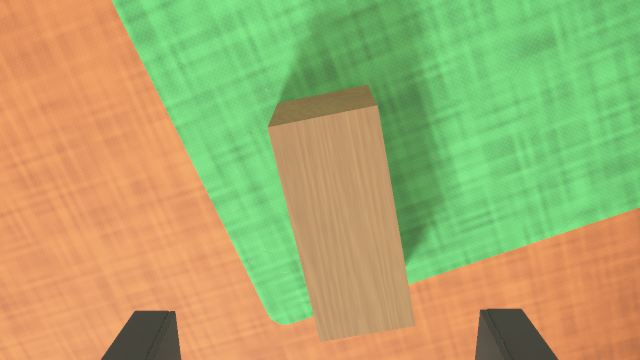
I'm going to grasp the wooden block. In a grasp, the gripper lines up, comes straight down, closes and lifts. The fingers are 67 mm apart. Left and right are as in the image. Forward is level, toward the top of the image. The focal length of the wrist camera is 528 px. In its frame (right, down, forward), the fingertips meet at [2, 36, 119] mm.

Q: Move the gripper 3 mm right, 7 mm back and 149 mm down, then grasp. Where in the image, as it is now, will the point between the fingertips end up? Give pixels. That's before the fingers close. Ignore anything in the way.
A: [331, 164]

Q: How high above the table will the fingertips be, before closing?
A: 14 mm

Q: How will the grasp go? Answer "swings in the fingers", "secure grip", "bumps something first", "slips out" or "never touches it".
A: secure grip

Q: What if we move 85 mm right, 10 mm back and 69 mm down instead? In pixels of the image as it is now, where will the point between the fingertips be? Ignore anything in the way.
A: [566, 242]

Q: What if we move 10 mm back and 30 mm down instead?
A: [326, 301]
